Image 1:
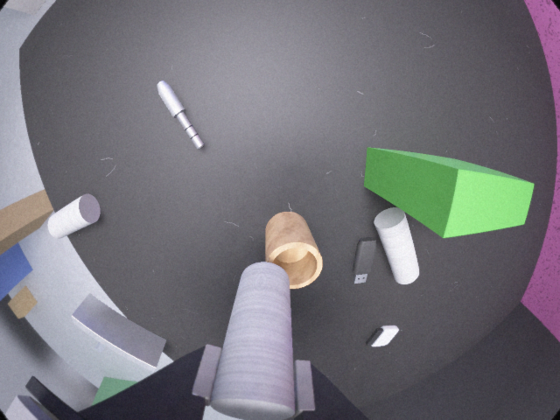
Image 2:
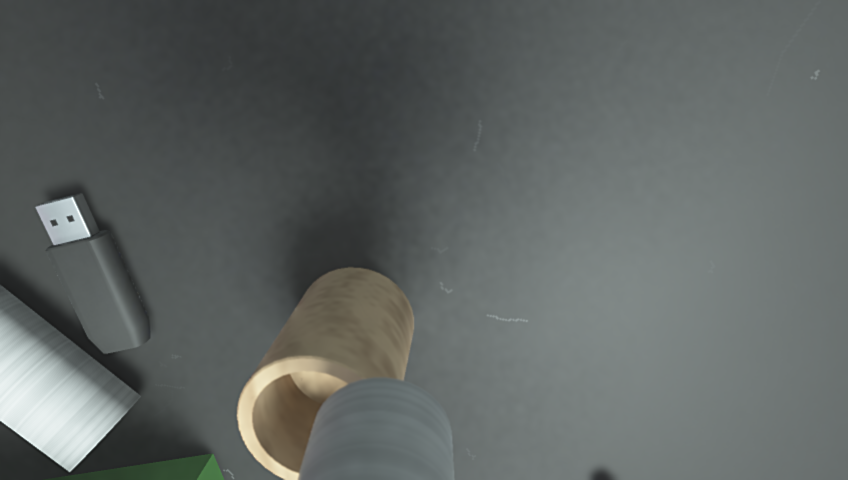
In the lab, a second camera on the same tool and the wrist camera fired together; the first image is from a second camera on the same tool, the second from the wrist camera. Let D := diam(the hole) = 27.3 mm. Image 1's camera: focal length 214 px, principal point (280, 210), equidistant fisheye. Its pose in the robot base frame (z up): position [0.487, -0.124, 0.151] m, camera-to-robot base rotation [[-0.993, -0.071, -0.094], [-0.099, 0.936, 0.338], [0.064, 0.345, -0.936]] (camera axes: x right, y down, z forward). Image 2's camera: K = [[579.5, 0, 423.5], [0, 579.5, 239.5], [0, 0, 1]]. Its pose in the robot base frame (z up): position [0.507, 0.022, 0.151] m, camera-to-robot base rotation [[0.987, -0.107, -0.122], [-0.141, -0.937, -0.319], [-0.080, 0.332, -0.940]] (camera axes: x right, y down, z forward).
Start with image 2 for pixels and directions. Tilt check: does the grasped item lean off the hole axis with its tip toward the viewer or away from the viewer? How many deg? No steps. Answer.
Away, 1°
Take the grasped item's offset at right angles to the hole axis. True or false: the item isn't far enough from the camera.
True
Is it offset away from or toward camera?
Toward
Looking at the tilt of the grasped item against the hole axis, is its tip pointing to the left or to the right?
Left
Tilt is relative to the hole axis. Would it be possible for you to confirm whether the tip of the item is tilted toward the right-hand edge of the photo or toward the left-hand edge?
It is tilted toward the left-hand edge.
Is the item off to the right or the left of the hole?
It's off to the right.
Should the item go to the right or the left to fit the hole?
It should go to the left.
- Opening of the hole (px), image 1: (294, 267)
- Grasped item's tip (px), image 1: (265, 282)
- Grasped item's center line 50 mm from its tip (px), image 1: (256, 360)
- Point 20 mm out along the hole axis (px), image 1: (299, 289)
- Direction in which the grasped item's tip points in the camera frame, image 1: [0.01, -0.33, 0.94]
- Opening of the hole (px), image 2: (313, 426)
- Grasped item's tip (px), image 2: (382, 437)
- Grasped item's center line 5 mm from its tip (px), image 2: (380, 454)
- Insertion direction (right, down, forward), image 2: [0.08, -0.33, 0.94]
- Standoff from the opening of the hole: 10.1 mm
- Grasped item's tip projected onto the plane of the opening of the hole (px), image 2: (389, 406)
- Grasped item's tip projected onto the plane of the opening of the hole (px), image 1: (264, 271)
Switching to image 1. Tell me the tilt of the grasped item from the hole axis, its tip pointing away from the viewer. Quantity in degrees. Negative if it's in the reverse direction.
1
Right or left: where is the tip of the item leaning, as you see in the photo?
right
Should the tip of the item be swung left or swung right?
It should be swung left.
